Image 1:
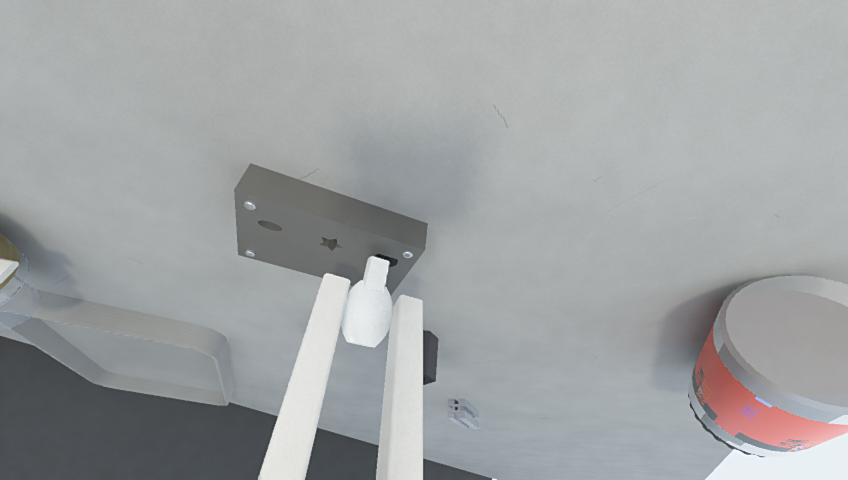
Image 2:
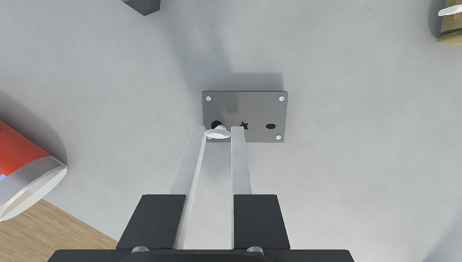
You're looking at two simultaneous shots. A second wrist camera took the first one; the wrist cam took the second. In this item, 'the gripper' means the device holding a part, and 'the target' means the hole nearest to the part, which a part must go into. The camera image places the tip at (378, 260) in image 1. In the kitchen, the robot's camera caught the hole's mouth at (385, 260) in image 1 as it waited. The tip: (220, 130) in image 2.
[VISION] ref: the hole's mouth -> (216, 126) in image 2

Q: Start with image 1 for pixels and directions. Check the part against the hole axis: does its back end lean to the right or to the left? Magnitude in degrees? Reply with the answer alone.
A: Left, 0.7°

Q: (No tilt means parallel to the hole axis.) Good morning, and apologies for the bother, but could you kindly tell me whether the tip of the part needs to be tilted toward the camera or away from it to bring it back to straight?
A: Away

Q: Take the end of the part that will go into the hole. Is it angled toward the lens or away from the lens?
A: Toward the lens

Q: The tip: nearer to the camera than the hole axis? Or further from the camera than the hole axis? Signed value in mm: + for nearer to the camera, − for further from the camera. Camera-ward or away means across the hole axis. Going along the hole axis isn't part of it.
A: 3.5
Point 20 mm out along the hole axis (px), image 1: (377, 302)
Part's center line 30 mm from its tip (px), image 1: (363, 332)
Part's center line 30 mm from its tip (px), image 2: (216, 134)
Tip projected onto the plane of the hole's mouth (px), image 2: (220, 129)
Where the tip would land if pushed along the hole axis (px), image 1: (380, 254)
